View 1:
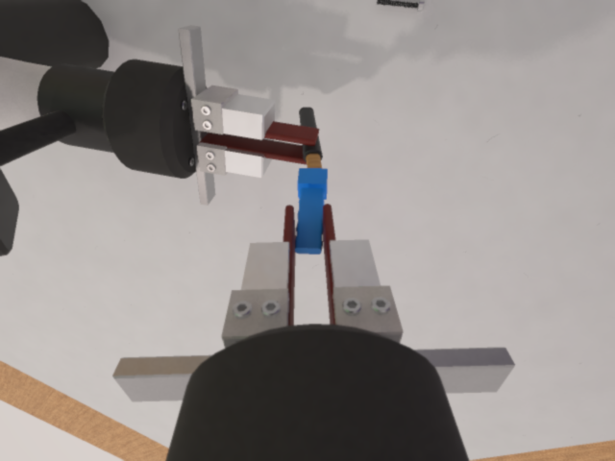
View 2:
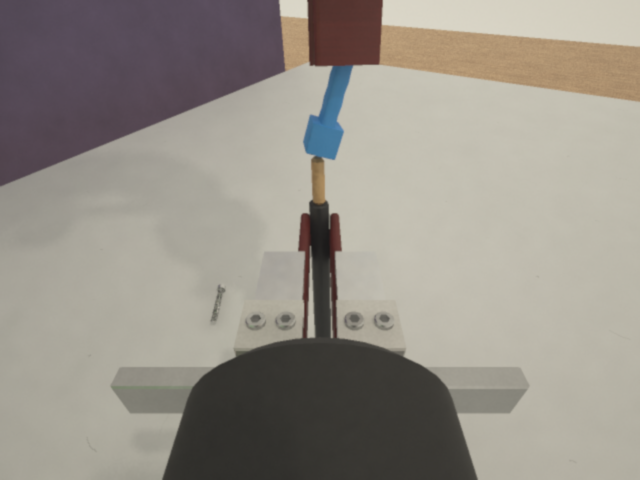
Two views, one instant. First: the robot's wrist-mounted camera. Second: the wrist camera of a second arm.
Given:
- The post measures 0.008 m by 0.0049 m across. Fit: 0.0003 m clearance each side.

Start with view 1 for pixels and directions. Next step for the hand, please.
Swing the held component's rear end 8.5 degrees to the right and 16.0 degrees toward the viewer, pivoting on its leading end. Move the held component 1.2 mm to the right. Then push it straight on.
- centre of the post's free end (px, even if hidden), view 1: (315, 172)
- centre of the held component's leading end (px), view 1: (313, 175)
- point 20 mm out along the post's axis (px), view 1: (318, 193)
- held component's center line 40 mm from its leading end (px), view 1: (308, 241)
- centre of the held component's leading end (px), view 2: (318, 151)
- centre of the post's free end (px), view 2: (317, 157)
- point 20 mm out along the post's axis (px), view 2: (315, 101)
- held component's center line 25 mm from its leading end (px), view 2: (338, 81)
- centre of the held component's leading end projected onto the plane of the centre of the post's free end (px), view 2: (318, 158)
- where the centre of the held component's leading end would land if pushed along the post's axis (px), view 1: (313, 173)
